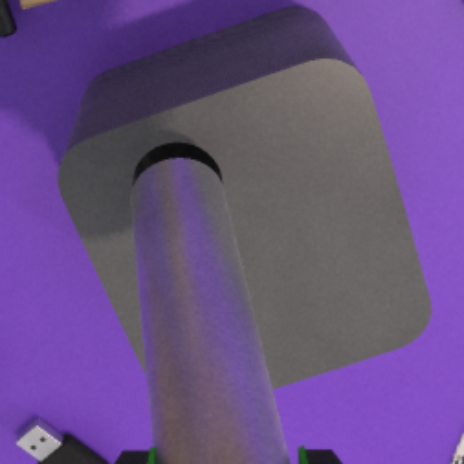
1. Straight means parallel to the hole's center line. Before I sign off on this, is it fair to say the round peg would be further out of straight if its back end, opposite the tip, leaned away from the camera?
Yes
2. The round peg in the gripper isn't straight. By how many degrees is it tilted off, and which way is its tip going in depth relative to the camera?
9°, tip toward the camera
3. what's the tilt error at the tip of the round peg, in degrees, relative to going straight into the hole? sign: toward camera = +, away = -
+9°
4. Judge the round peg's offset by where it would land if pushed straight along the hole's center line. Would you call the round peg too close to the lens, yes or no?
Yes
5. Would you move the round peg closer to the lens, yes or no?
No
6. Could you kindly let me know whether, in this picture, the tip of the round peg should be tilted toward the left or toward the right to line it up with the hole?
The tip should be tilted toward the right.
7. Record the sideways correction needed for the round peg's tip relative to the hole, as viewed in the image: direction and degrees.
Right, 5°
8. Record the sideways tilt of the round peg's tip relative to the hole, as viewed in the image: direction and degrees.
Left, 5°
